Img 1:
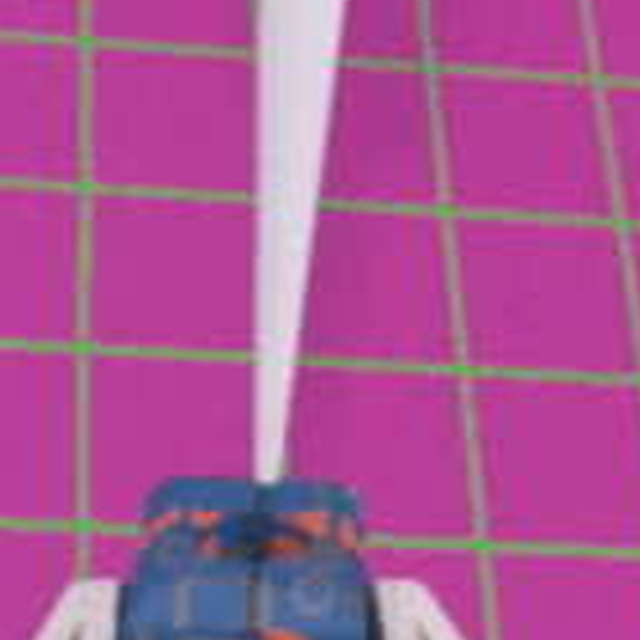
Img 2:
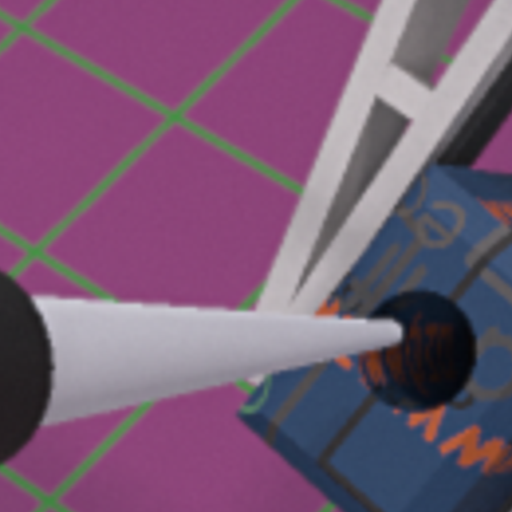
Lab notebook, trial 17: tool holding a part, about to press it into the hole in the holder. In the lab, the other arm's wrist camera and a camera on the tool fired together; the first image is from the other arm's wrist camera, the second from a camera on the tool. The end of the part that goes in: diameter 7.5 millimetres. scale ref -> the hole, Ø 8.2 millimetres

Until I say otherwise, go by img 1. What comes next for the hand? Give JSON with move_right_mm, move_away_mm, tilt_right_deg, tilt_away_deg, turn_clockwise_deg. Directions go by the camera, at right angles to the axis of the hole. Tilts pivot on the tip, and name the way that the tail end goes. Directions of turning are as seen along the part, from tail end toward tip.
{"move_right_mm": -0.8, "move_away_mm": 0.9, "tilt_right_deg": -3, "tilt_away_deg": -4, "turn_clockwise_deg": 0}
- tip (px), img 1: (266, 479)
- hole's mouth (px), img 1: (253, 537)
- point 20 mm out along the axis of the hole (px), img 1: (256, 260)
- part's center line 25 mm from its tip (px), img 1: (292, 119)
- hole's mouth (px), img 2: (416, 351)
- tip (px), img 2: (391, 333)
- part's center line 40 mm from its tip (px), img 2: (70, 358)
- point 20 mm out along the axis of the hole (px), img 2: (304, 357)
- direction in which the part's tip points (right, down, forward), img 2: [0.62, -0.12, 0.78]
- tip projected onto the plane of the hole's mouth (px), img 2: (415, 332)
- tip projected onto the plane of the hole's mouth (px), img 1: (265, 543)
